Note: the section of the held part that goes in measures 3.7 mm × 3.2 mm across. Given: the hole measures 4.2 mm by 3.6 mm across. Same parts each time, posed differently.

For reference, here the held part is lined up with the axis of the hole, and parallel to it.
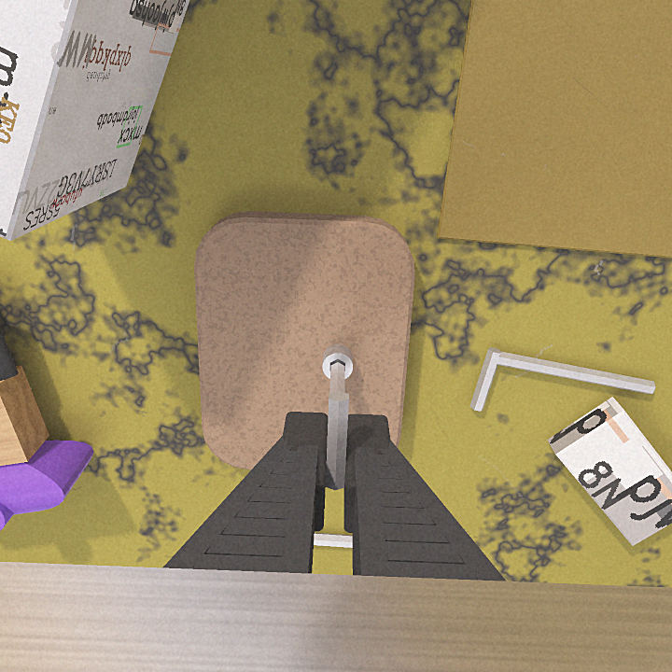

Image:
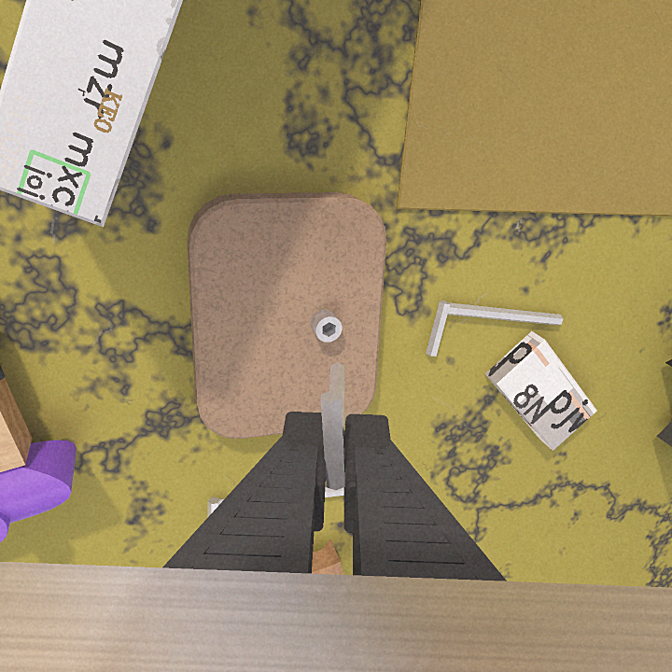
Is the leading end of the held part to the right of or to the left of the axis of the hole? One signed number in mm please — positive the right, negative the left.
-3.8
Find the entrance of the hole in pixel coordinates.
(329, 329)
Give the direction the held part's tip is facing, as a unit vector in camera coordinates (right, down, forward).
[0.01, -0.38, 0.93]

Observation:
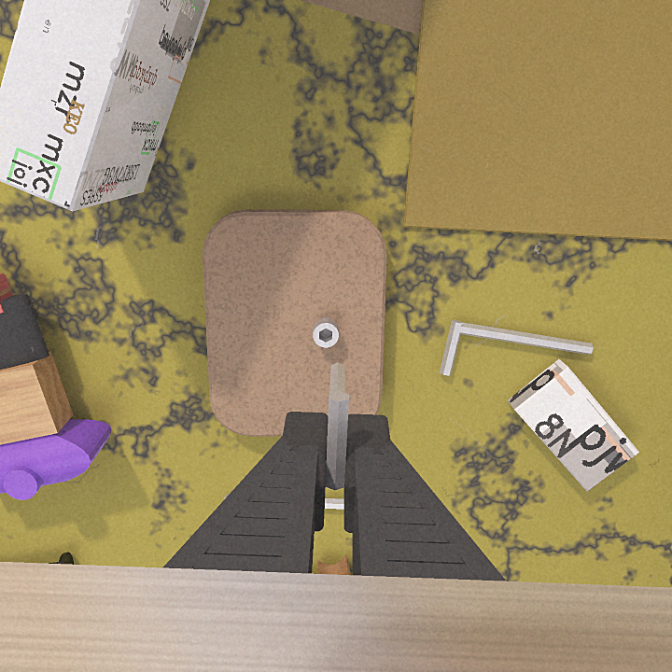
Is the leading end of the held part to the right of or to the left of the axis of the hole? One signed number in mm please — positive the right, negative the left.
2.1
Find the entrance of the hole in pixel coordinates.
(325, 335)
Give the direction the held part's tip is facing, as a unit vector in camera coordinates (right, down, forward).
[0.01, -0.38, 0.93]

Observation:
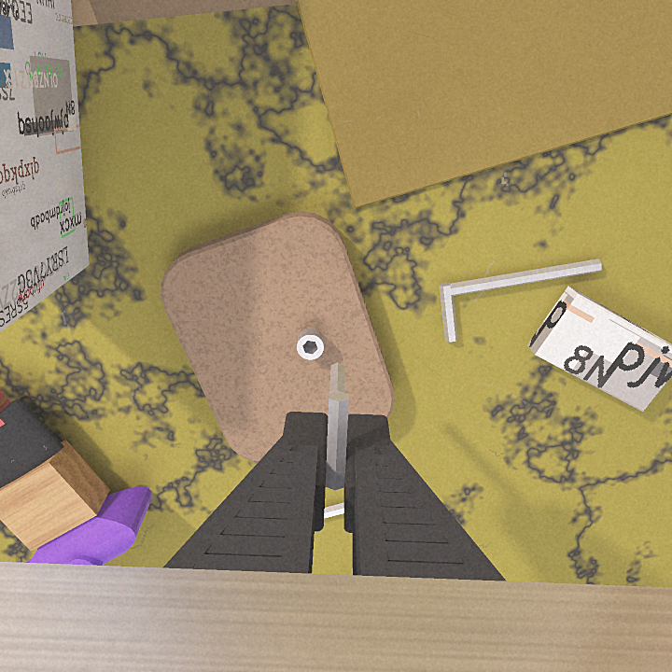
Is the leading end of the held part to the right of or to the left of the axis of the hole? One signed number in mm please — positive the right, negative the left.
6.7
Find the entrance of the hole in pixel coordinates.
(310, 347)
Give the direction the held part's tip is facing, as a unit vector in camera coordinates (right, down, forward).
[0.01, -0.38, 0.93]

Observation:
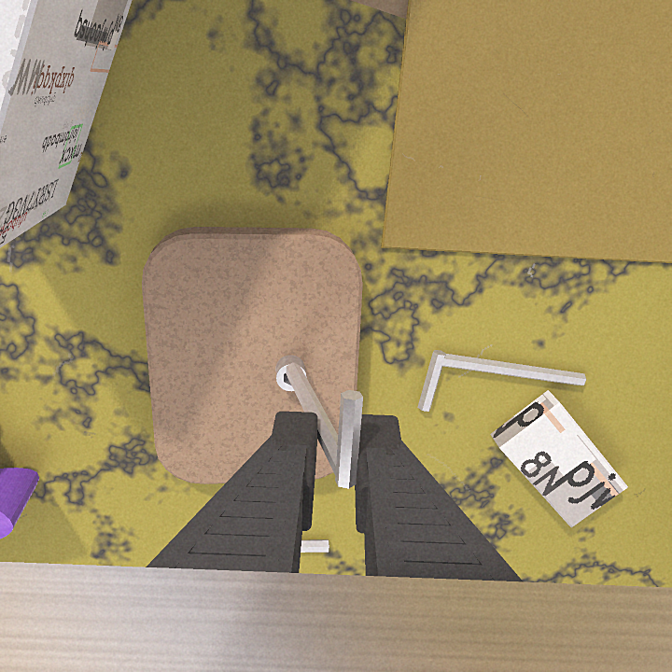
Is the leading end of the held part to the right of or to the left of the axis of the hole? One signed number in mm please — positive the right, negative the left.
0.5
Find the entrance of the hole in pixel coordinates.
(291, 377)
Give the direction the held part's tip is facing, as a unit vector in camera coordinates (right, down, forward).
[-0.27, -0.37, 0.89]

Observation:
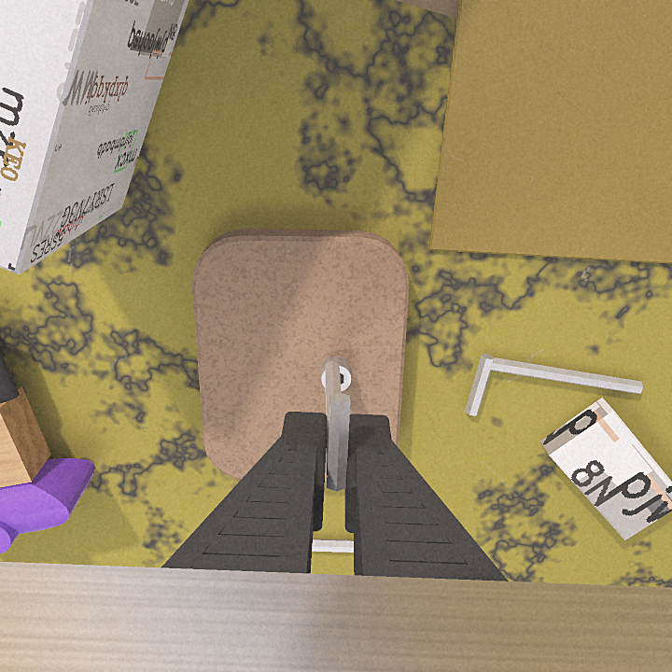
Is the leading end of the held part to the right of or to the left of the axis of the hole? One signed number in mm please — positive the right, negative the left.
-0.8
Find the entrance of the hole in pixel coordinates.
(336, 379)
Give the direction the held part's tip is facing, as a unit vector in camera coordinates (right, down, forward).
[-0.02, -0.39, 0.92]

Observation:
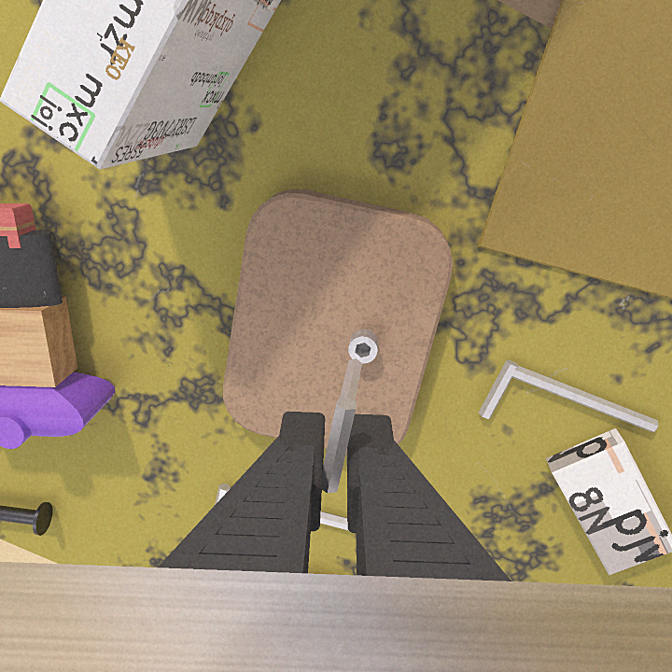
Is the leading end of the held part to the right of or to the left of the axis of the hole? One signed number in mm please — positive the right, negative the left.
-1.4
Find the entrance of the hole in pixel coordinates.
(362, 350)
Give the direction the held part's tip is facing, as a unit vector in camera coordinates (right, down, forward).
[0.12, -0.41, 0.90]

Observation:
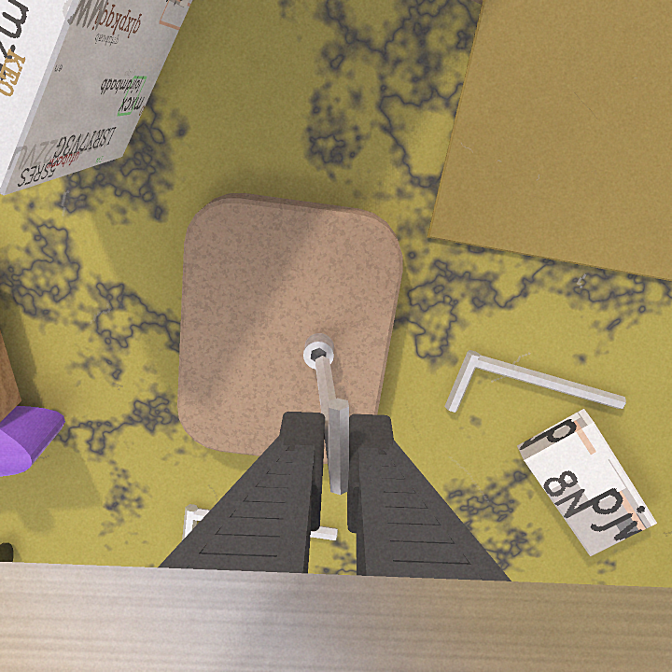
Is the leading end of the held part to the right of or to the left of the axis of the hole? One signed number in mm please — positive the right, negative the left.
1.0
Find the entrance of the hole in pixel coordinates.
(318, 355)
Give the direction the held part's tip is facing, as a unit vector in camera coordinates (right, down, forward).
[-0.09, -0.43, 0.90]
